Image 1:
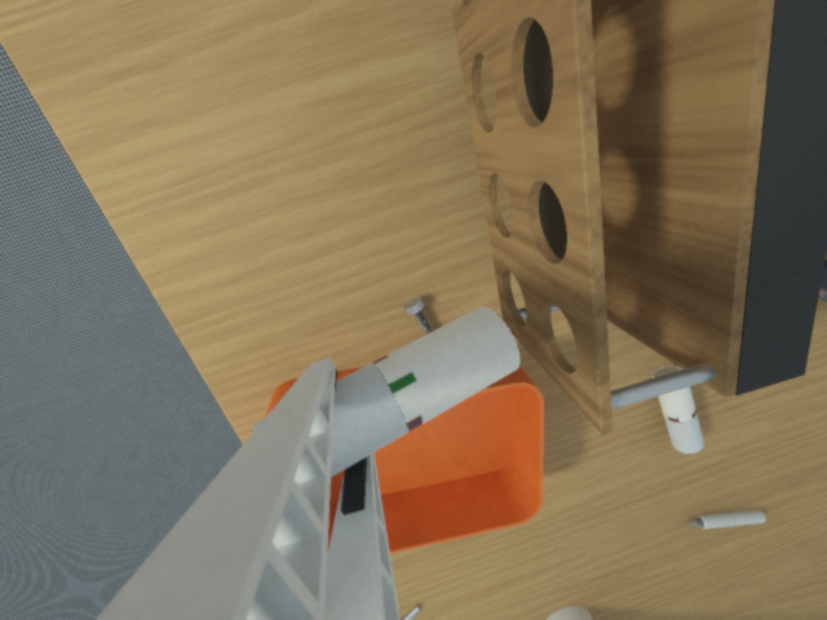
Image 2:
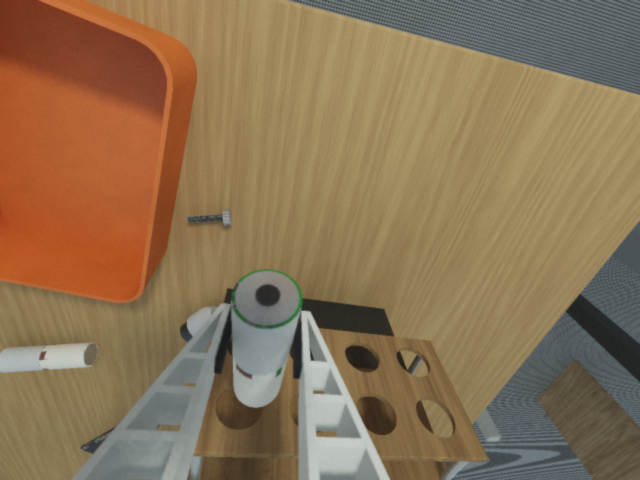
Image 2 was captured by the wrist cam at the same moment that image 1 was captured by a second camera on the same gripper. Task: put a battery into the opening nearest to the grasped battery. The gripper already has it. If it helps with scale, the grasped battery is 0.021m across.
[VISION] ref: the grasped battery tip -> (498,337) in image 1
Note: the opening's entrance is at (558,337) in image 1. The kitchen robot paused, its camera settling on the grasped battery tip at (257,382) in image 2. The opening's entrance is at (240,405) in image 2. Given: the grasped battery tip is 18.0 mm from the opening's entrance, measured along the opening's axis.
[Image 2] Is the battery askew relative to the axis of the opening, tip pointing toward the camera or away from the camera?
away
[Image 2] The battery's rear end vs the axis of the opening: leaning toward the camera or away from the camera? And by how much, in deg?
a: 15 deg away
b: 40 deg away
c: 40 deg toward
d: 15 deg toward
d
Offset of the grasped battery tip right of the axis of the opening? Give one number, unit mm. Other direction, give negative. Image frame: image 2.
5.4
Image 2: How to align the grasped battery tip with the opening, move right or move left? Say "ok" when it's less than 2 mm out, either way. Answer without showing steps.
left
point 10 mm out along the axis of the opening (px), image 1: (526,346)
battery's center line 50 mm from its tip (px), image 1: (343,422)
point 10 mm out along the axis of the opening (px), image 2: (242,393)
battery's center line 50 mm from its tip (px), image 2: (263,328)
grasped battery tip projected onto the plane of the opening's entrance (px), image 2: (251,405)
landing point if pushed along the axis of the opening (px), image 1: (555,321)
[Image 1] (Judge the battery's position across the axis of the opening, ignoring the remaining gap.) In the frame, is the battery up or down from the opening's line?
It's up from the line in the frame.
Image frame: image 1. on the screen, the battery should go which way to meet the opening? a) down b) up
a
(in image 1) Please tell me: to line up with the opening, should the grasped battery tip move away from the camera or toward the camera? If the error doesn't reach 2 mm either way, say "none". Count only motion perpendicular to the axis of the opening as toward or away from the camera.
away
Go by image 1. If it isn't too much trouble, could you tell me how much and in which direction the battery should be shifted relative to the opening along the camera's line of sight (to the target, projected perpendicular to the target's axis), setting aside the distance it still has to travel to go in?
2.5 mm away from the camera
